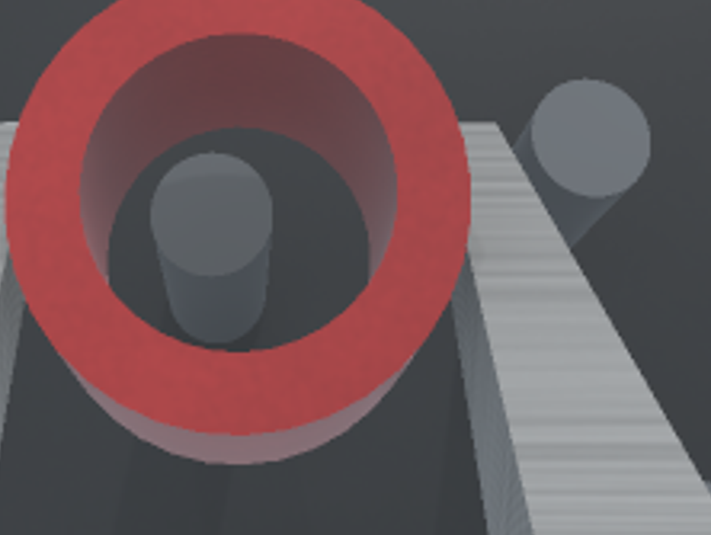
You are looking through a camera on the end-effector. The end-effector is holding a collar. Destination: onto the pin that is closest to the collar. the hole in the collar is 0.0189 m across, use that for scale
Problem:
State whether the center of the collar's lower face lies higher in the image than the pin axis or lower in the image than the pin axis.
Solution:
lower

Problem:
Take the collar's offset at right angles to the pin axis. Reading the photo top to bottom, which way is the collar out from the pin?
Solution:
Toward the bottom

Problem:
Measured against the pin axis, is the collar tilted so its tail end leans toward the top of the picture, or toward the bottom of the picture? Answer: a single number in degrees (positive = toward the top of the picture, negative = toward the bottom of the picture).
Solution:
0

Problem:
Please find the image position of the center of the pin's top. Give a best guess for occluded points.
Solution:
[211, 213]

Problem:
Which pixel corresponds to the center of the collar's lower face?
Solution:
[239, 256]

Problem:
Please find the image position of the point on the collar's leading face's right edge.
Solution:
[431, 257]

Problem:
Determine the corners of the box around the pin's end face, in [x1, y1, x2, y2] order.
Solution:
[150, 153, 272, 276]

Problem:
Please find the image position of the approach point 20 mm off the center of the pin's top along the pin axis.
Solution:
[207, 148]

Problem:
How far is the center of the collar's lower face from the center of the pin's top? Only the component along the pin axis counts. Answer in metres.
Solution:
Can't tell exactly when looking along the axis: about 0.000 to 0.013 m. A side view would help.

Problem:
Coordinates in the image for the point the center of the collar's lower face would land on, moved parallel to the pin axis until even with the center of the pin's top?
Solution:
[239, 275]
